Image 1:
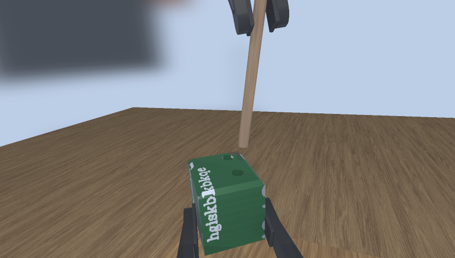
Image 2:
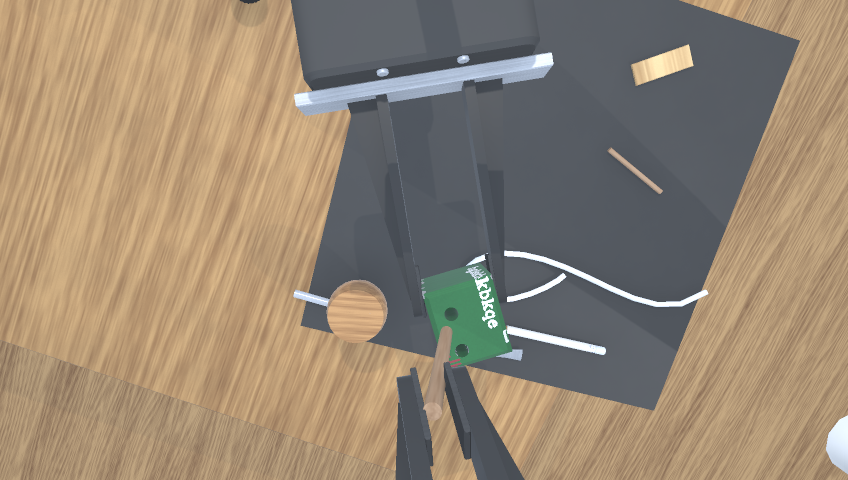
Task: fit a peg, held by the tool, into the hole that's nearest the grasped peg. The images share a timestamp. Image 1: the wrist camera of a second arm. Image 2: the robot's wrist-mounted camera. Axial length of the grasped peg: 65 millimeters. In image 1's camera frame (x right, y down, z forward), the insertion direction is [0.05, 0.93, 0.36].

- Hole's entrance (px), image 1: (237, 172)
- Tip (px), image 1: (242, 145)
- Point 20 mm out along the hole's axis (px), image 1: (235, 132)
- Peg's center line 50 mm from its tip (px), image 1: (257, 26)
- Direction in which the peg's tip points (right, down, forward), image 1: [-0.09, 0.92, 0.38]
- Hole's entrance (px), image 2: (451, 314)
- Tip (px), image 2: (446, 331)
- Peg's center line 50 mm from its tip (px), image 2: (437, 385)
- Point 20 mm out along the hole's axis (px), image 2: (456, 329)
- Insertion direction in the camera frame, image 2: [-0.04, -0.12, 0.99]
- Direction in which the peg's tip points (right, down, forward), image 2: [0.10, -0.09, 0.99]
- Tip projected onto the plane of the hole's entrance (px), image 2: (444, 322)
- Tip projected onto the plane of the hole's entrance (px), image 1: (243, 168)
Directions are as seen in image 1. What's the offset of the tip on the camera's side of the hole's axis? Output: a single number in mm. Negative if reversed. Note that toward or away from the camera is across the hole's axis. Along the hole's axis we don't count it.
-3.6
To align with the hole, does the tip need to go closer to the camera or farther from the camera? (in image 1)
Closer
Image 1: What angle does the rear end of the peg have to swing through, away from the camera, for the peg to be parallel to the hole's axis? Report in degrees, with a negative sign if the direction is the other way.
+1
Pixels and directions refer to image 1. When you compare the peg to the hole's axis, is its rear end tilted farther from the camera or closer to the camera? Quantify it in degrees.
Closer, 1°
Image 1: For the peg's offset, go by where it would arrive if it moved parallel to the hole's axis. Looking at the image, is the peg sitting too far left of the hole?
No
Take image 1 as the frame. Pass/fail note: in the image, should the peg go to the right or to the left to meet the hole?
To the left
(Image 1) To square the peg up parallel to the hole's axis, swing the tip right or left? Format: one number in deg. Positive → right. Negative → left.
+8
